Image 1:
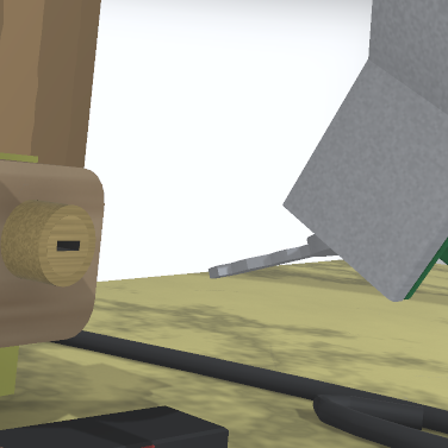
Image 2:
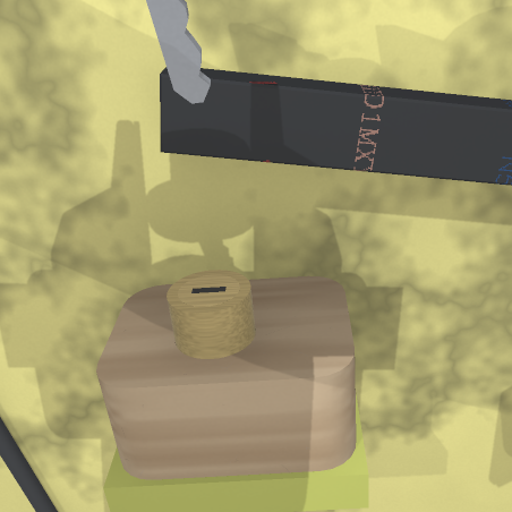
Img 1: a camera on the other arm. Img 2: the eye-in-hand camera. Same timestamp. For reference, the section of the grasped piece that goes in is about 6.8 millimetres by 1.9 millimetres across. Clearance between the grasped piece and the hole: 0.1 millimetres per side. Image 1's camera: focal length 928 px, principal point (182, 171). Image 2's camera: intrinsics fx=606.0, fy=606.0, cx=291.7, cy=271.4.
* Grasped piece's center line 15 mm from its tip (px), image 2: (174, 16)
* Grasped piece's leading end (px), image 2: (198, 99)
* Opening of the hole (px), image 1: (68, 245)
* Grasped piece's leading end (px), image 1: (211, 273)
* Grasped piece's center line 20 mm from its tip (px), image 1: (311, 250)
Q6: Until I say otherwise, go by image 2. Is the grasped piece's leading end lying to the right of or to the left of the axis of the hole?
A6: Right
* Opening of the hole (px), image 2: (208, 290)
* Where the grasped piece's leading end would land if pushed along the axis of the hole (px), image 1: (58, 246)
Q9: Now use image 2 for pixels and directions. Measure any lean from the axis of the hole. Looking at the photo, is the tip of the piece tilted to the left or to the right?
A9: To the right.
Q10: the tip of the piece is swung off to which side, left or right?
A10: right
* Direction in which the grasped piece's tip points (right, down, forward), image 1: [-0.83, 0.26, 0.49]
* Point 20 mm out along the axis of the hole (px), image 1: (143, 259)
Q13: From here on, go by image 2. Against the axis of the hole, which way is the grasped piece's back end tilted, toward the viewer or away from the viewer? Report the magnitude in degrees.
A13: Toward, 19°
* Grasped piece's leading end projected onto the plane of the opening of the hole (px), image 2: (223, 289)
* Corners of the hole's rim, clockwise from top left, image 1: (57, 240), (80, 240), (79, 250), (56, 251)
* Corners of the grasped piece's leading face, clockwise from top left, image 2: (192, 97), (204, 96), (203, 102), (191, 103)
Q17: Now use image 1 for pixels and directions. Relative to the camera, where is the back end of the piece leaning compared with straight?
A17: Away from the camera
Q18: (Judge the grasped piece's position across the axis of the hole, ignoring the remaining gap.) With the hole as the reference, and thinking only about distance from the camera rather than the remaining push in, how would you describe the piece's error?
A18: Closer to the camera than the target
